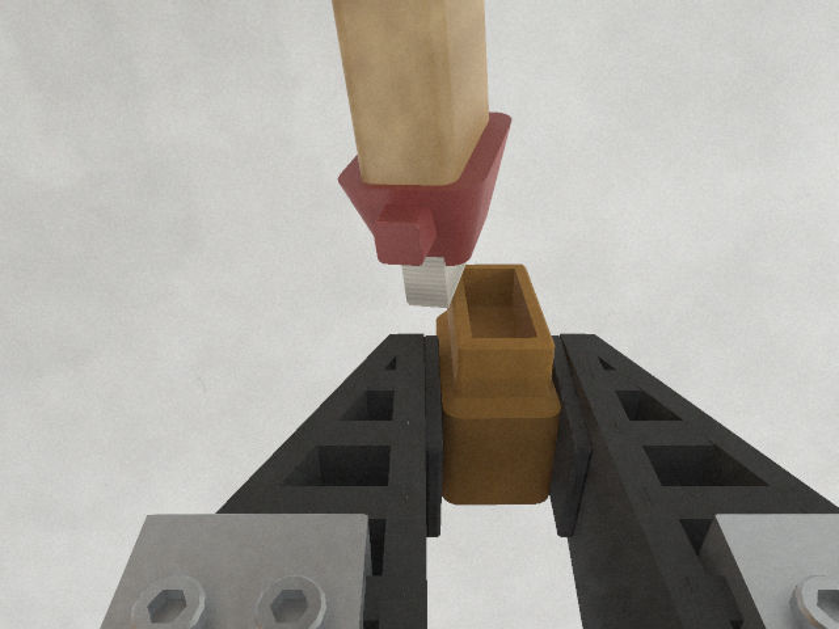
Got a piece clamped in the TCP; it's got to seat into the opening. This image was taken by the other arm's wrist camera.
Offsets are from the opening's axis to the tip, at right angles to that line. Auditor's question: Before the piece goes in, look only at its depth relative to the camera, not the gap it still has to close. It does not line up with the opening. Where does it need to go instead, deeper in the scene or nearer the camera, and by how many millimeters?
Nearer the camera, 4.1 mm
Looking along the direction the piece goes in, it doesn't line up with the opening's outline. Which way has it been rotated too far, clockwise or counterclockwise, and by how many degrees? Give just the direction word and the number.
clockwise 17
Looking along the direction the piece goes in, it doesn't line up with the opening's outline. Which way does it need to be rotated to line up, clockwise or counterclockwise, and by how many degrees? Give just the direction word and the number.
counterclockwise 17
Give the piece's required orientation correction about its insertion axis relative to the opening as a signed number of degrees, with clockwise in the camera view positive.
-17°
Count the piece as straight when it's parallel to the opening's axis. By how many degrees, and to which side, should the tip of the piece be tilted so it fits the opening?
5° to the left
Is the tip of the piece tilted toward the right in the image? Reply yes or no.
yes
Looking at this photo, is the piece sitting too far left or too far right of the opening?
It's sitting too far left.
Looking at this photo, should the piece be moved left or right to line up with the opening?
It should be moved right.
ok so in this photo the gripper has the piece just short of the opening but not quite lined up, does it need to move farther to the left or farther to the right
farther to the right
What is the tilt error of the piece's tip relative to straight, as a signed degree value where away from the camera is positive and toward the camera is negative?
+6°
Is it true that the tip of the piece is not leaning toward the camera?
Yes
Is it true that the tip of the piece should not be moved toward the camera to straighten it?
No
